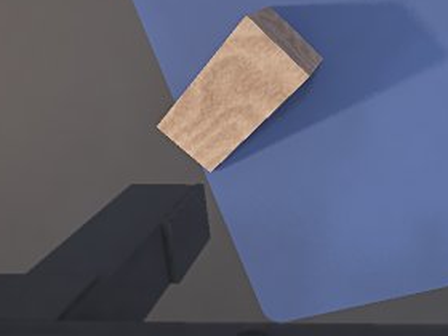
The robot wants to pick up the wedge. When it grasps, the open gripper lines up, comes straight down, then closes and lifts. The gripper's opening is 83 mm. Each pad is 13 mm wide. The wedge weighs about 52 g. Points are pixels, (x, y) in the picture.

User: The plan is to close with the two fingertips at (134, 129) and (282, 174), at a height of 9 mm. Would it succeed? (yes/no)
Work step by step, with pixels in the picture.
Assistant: Way in: clear.
The fingers overlap it by 5 mm from their tips.
They meet a corner or a slope.
That's too steep for friction to hold.
Answer: no
